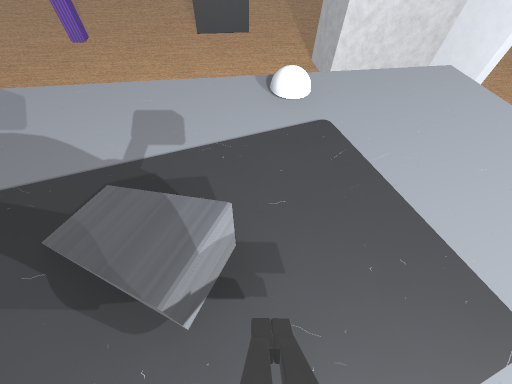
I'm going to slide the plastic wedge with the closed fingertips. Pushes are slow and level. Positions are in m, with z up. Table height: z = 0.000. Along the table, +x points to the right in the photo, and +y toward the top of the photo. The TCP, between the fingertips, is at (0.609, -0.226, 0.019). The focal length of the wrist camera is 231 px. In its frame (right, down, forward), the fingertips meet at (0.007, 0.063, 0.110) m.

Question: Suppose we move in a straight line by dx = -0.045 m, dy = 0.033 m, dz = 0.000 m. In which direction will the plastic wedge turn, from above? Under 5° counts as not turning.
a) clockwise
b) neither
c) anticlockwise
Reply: b

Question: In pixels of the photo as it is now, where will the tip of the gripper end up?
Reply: (188, 257)

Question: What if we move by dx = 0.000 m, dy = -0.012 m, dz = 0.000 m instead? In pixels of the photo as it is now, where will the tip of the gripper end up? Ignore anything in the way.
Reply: (271, 356)
